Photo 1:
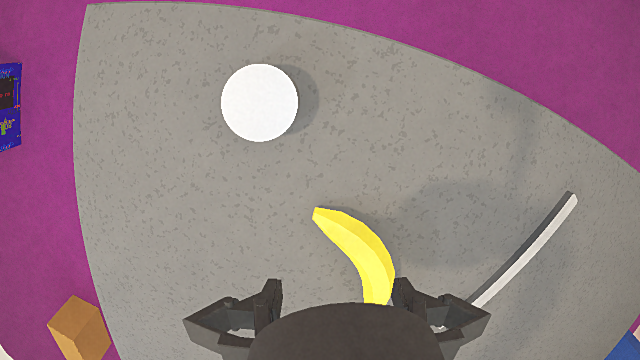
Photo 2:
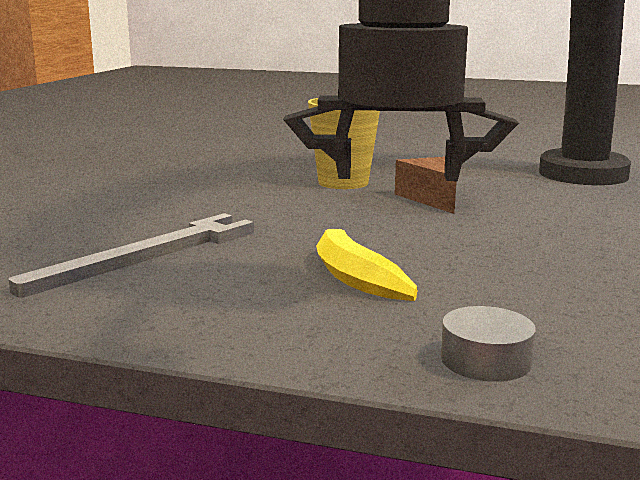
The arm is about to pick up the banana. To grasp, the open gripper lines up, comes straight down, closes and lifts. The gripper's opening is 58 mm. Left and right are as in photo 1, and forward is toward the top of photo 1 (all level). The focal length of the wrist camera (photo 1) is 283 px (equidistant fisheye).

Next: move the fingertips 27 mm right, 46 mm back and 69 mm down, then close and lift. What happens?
It's held firmly, and lifts cleanly.

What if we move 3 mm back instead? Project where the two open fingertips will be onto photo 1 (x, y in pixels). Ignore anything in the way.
[282, 293] and [391, 291]

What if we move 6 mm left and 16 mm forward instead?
[268, 264] and [385, 263]

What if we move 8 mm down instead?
[283, 279] and [389, 278]

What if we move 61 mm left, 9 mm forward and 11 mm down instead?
[181, 257] and [278, 264]
